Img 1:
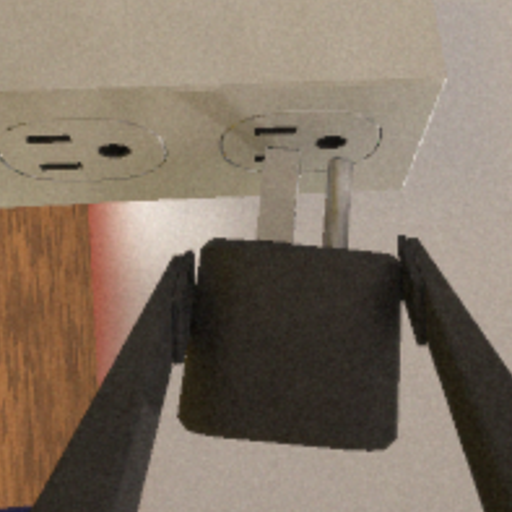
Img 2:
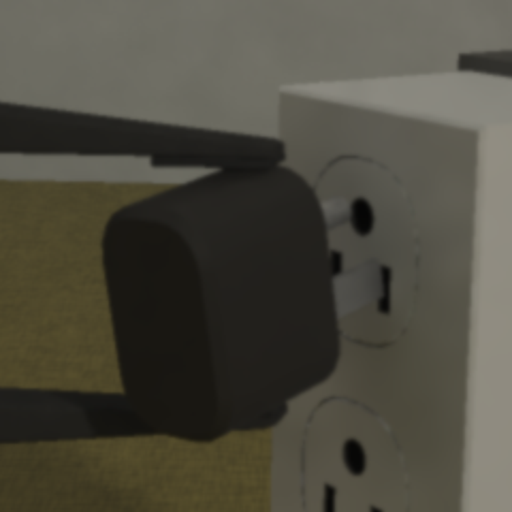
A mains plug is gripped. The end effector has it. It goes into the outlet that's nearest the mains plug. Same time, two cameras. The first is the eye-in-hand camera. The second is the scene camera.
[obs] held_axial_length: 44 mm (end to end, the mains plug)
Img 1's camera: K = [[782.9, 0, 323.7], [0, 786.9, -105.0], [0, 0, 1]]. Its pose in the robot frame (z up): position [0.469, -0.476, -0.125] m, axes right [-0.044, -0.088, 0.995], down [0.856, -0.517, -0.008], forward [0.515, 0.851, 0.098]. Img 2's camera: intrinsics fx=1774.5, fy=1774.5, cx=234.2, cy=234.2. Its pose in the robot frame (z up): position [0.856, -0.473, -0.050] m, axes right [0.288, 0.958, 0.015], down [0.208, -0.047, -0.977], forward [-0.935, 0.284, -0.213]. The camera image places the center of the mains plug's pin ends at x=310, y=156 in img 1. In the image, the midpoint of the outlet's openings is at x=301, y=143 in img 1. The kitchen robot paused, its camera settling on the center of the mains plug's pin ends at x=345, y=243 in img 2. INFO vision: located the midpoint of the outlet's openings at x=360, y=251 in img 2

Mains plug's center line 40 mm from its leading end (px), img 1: x=289, y=402
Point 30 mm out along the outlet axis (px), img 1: x=310, y=314
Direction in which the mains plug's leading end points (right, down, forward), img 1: [0.08, -0.88, 0.46]
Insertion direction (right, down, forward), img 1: [-0.07, -0.76, 0.65]
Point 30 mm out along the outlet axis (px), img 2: x=210, y=273
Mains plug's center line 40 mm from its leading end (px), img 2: x=179, y=319
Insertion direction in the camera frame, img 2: [0.82, -0.11, 0.56]
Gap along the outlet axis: 2.8 mm
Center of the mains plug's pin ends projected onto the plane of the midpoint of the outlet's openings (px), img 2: x=358, y=241
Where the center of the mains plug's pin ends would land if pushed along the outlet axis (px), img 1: x=309, y=142
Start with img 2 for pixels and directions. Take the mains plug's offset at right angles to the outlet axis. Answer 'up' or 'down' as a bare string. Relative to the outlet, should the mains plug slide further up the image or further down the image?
down
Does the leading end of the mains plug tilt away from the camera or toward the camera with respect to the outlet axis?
Away
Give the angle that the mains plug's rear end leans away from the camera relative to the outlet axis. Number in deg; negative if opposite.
-11
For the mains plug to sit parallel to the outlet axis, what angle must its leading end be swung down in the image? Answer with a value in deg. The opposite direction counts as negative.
11
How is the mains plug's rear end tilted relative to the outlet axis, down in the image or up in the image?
Down
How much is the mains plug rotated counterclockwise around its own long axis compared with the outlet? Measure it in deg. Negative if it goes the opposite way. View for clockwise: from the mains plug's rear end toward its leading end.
3
